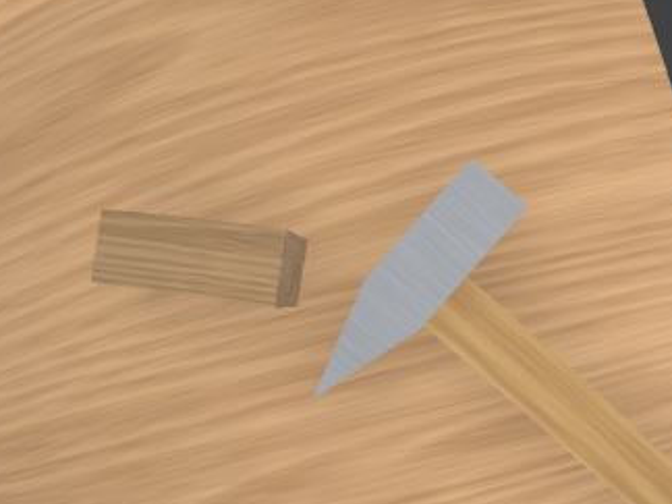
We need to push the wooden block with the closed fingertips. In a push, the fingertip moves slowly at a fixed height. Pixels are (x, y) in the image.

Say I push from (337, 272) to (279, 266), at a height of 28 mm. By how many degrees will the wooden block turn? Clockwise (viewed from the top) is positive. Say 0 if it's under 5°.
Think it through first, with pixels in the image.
In the image, it goes mostly left.
The center of mass is at (201, 258). Projected to the push's height, it's at (196, 258).
The push's line passes through the center of mass.
Pushing left, through the center of mass, slides it with almost no turn.
Answer: 0
